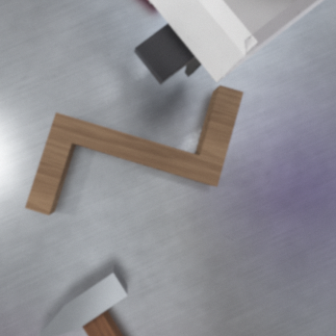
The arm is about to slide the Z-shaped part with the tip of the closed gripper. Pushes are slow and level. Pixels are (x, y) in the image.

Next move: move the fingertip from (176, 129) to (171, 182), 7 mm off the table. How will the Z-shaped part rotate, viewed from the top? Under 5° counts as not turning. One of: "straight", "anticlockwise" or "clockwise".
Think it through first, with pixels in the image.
In the image, it goes mostly down.
The center of mass is at (135, 149).
The push's line passes right of the center of mass.
Pushing down, right of the center of mass, turns it clockwise.
Answer: clockwise
